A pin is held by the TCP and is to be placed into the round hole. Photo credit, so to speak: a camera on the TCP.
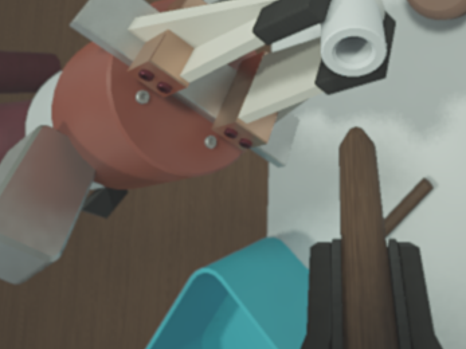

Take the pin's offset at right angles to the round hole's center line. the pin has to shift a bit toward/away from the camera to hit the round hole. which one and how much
toward, 15.1 mm

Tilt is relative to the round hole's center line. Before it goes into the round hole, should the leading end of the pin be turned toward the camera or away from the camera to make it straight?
toward

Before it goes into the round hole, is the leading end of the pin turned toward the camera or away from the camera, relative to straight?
away

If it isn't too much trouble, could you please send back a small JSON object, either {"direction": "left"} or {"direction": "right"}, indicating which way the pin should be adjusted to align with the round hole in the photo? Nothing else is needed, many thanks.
{"direction": "right"}
